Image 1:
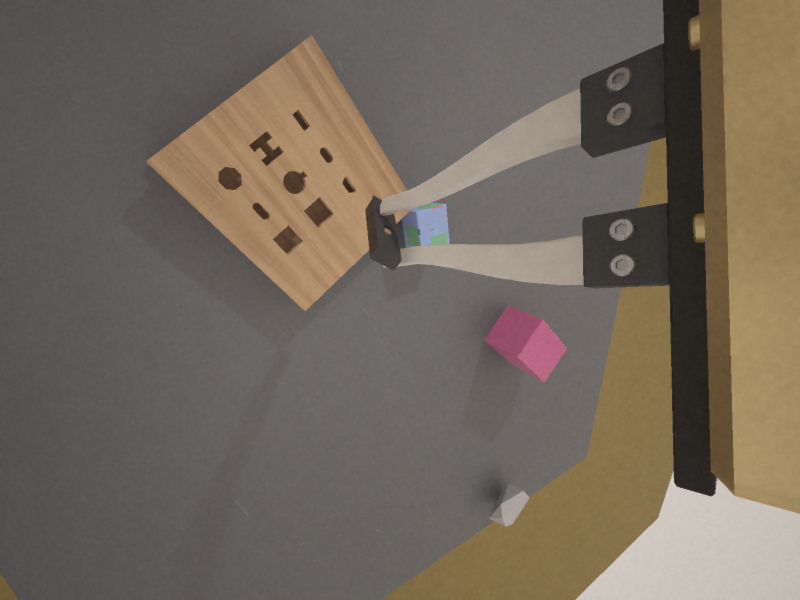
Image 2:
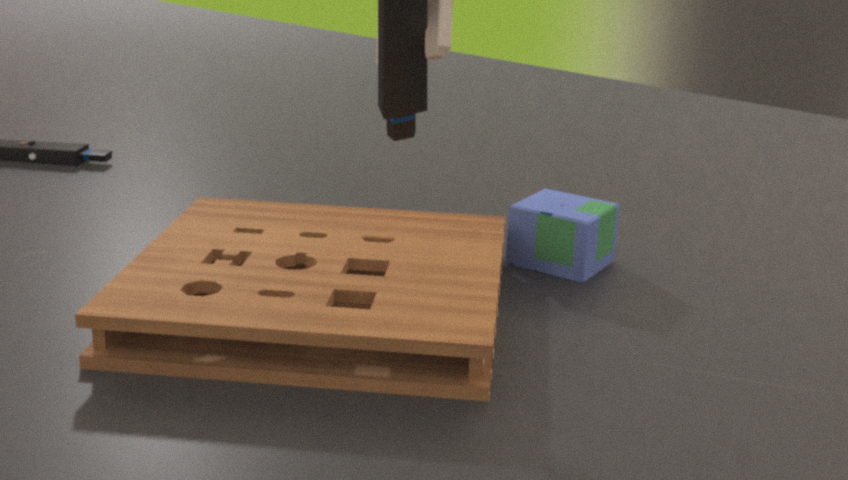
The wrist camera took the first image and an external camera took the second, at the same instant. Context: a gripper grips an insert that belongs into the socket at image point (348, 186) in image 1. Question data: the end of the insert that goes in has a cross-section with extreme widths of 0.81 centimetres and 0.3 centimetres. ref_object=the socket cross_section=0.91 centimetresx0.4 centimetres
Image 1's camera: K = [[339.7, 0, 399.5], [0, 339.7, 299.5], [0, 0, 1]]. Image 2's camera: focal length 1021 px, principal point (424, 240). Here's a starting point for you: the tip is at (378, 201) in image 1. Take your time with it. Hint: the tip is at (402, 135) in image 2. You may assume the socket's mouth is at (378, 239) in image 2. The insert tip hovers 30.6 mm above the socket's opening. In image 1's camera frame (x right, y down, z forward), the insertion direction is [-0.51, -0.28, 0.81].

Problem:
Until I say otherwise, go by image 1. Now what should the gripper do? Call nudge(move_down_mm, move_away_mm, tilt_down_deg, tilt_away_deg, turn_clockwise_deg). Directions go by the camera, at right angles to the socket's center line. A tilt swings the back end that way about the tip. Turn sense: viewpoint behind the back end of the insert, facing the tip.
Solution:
nudge(-6.4, -2.5, -22, 23, 24)
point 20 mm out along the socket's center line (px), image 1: (364, 186)
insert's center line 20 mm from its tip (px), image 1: (381, 221)
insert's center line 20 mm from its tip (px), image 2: (402, 79)
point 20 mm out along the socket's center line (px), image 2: (379, 170)
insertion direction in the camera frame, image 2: [-0.03, 0.94, 0.34]
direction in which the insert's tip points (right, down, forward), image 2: [-0.02, 0.63, 0.78]
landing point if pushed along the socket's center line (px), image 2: (399, 243)
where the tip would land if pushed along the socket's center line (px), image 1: (352, 198)
